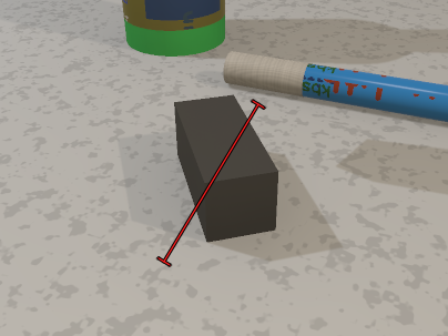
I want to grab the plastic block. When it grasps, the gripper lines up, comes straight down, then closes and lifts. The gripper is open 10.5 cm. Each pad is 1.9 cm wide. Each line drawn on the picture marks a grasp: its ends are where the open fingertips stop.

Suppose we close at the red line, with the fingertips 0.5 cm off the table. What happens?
It's held firmly, and lifts cleanly.
